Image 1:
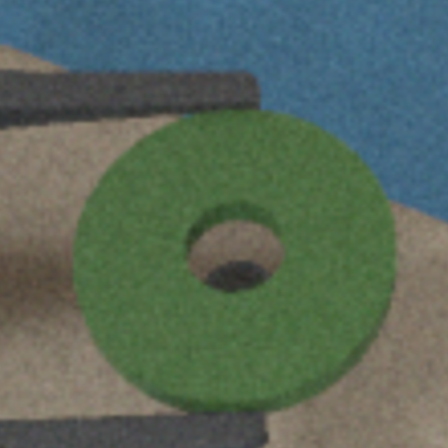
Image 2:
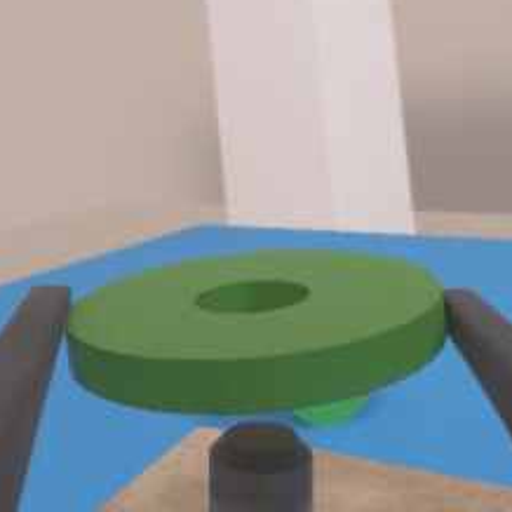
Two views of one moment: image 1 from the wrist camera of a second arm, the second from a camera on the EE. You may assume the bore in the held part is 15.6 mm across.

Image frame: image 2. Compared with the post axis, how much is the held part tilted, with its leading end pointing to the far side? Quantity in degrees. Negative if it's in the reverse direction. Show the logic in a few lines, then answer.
Leading end at [256, 343]
10 mm back along its center line: [248, 268]
If it were straight, that would be at [256, 268]
The difference has a component of 0.1 px to the far side
At about 1.93 px/mm, that's 0.1 / 1.93 = 0.1 mm
Its rear end leans asin(0.1 / 10) = 1° that way, so its leading end points to the near side
Answer: -1

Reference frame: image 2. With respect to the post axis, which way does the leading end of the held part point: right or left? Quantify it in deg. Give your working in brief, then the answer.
Leading end at [256, 343]
10 mm back along its center line: [248, 268]
If it were straight, that would be at [256, 268]
The difference has a component of 7.5 px left
At about 7.45 px/mm, that's 7.5 / 7.45 = 1.0 mm
Its rear end leans asin(1.0 / 10) = 6° that way, so its leading end points right
Answer: Right, 6 degrees
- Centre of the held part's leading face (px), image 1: [237, 265]
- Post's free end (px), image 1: [237, 295]
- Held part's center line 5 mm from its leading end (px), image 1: [235, 250]
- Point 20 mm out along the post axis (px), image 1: [228, 249]
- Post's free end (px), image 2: [260, 435]
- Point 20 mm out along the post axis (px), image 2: [260, 284]
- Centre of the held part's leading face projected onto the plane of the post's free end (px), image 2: [256, 433]
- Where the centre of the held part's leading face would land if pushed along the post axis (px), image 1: [242, 292]
